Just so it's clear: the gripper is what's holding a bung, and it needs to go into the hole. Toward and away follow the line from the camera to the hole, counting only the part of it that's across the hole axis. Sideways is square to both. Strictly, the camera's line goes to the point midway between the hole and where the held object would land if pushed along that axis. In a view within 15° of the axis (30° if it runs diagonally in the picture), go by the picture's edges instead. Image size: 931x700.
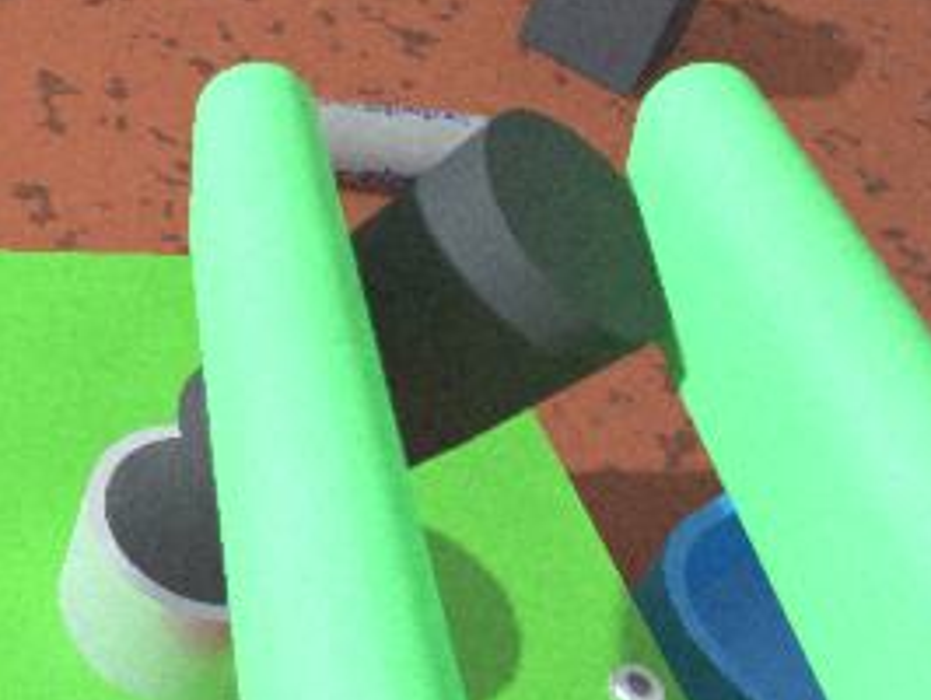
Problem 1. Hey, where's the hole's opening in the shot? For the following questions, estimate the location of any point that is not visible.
[206, 517]
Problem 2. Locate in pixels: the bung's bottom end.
[247, 443]
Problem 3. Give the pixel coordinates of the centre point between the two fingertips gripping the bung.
[465, 172]
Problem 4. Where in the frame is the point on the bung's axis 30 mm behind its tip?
[500, 275]
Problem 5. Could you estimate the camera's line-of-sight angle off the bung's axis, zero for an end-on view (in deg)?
49.4°
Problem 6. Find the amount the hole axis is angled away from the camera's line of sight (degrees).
42.4°
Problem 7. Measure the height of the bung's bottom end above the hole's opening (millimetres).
12.0 mm
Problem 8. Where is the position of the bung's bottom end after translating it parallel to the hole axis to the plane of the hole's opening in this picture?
[213, 531]
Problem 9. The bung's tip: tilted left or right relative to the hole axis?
Left
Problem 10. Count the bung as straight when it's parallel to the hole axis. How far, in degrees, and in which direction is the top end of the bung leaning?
25.6° to the right
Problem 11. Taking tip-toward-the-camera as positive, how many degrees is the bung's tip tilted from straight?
-1.6 degrees
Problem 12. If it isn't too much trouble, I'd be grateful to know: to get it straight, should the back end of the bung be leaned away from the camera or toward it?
Away
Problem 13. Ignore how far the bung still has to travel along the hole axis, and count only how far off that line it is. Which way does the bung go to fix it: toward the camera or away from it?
Away from the camera, 1.2 mm.
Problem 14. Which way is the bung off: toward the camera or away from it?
Toward the camera, 1.2 mm.
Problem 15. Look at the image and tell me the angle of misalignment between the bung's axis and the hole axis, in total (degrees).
25.6°
